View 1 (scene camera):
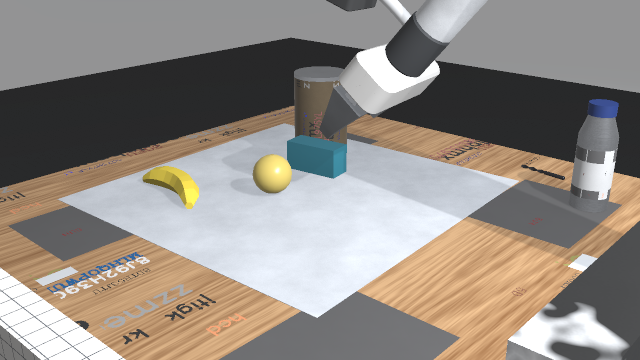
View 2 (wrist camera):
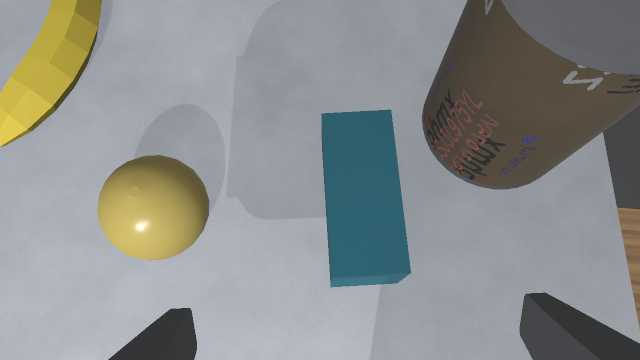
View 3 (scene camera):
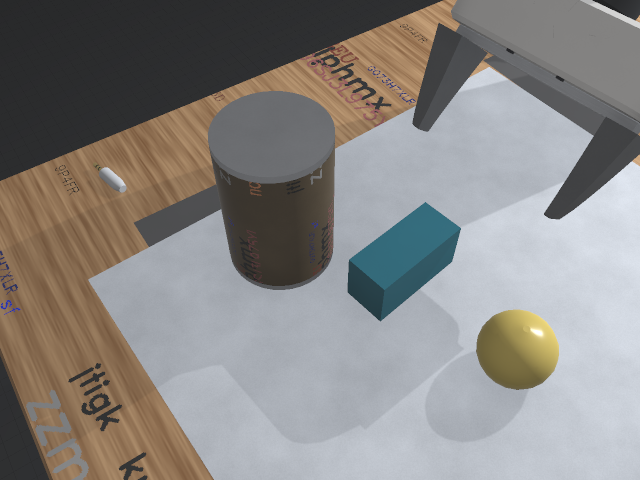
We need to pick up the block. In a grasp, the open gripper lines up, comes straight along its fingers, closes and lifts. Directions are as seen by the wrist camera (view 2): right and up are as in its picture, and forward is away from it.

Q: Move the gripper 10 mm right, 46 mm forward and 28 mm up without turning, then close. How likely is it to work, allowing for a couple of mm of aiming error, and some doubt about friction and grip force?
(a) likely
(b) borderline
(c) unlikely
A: b

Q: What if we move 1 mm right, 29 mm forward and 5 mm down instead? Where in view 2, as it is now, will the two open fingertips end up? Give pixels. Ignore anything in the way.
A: (218, 314) and (487, 302)

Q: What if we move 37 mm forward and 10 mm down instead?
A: (221, 320) and (478, 309)
